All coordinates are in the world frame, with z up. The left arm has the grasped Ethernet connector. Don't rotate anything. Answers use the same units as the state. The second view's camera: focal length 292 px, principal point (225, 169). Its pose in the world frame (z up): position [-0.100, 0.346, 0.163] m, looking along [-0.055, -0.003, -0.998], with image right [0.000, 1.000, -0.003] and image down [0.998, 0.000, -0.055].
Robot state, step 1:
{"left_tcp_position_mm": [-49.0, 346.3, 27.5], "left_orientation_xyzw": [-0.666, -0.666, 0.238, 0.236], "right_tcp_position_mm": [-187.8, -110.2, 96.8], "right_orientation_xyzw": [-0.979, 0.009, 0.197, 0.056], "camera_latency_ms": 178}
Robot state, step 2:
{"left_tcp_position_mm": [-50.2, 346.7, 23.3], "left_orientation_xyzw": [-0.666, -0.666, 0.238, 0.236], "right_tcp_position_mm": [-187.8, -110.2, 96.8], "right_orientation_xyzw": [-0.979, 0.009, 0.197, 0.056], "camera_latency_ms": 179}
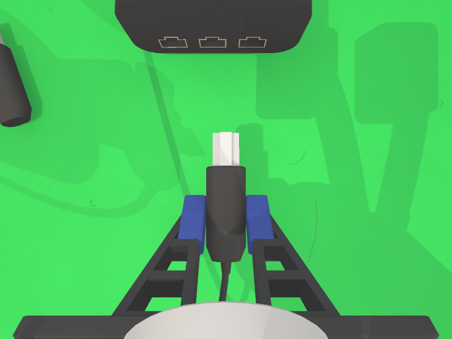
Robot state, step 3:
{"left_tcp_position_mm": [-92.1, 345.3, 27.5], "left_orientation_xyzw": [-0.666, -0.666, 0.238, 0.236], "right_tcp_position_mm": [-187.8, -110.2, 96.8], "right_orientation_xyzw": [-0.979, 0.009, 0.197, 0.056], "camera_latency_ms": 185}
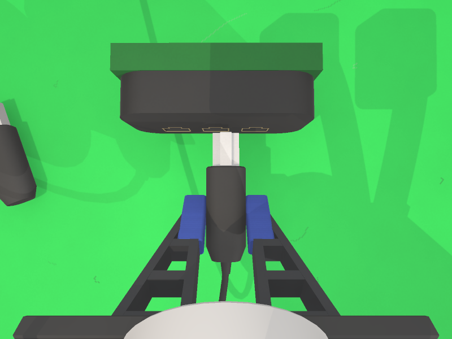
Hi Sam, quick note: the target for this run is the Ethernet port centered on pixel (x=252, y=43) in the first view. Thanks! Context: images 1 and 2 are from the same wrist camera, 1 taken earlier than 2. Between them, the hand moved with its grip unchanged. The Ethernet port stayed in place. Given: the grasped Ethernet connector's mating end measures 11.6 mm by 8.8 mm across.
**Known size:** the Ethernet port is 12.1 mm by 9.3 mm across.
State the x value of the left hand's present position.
-92.1
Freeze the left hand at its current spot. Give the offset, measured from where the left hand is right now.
[0.0, 0.0, 0.0]
